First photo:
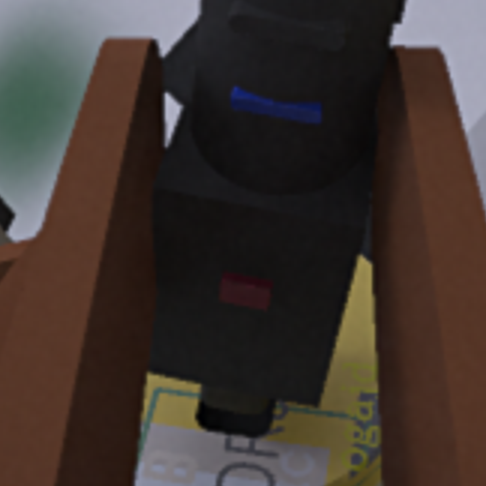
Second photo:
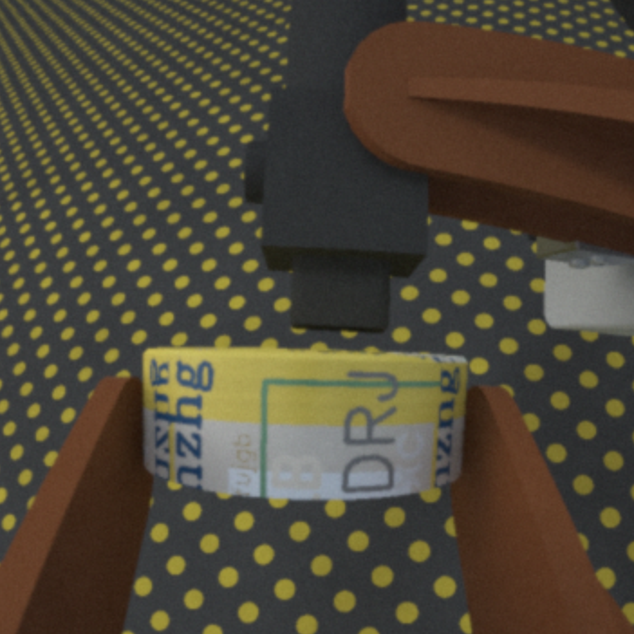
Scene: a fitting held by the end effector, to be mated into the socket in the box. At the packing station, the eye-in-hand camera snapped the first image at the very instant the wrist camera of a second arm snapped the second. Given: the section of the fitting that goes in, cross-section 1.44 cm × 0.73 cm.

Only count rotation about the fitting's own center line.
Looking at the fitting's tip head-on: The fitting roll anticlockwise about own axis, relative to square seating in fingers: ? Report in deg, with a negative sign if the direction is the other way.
8
